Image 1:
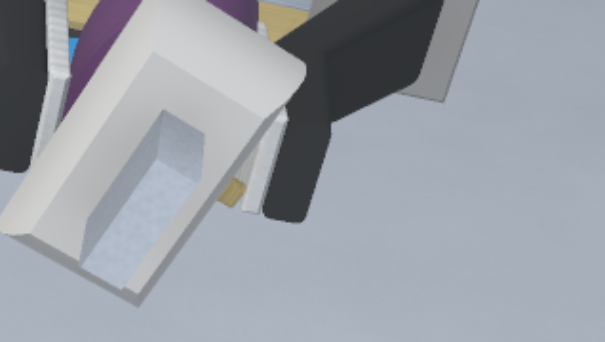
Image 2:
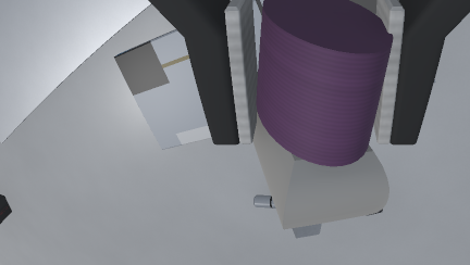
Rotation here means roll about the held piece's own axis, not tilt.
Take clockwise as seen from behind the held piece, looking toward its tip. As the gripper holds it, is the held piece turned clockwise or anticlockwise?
Anticlockwise

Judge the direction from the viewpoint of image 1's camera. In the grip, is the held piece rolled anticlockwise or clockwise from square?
Clockwise

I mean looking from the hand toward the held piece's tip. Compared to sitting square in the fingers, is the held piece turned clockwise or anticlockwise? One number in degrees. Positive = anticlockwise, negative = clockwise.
19

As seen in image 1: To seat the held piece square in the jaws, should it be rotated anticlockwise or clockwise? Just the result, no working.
Anticlockwise
